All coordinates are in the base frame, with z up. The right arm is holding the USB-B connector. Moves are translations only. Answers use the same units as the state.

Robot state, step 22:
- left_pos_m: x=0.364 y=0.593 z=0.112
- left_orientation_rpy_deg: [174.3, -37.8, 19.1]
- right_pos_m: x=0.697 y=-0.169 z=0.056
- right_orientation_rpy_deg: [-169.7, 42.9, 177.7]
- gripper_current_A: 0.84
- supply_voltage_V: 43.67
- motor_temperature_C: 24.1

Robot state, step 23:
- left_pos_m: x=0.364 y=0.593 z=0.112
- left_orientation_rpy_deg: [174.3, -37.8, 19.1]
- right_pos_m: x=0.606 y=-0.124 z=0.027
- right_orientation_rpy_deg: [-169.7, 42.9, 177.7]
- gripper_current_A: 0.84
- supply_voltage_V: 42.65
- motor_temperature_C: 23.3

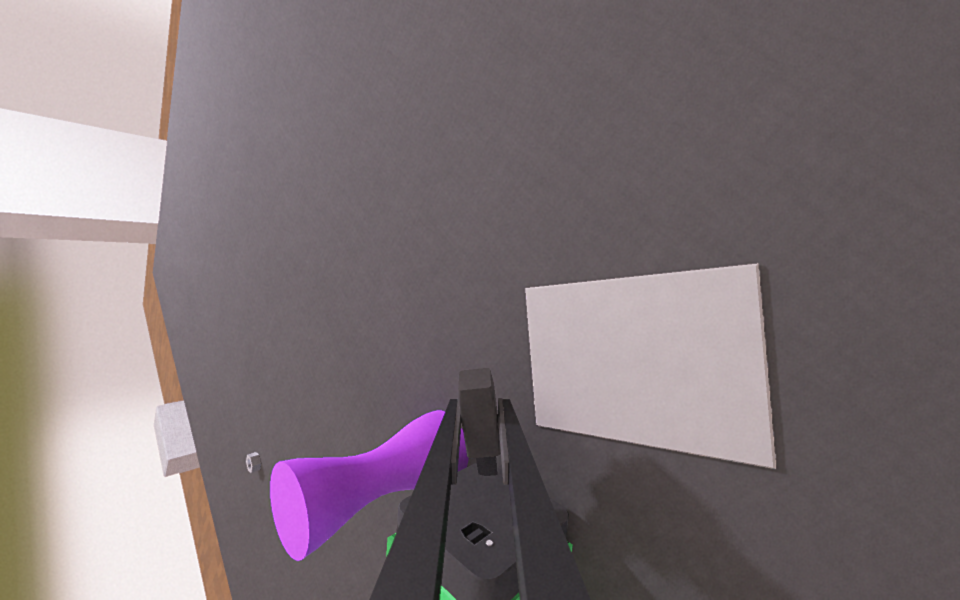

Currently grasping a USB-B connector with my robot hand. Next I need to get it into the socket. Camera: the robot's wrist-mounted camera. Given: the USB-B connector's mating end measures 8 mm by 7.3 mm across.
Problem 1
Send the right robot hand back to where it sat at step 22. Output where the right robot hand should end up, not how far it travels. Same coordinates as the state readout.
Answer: x=0.697 y=-0.169 z=0.056
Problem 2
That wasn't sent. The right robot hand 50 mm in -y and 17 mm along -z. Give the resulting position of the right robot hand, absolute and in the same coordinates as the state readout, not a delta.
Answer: x=0.606 y=-0.174 z=0.010
